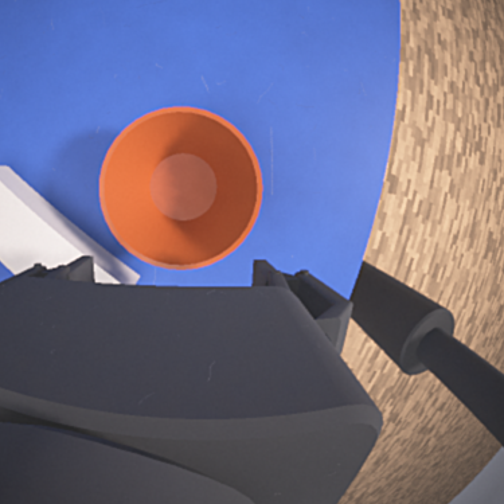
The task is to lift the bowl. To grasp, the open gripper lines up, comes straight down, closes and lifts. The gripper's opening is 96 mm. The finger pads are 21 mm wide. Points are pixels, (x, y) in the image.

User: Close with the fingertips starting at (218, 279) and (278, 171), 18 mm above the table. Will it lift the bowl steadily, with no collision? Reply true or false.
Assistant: false
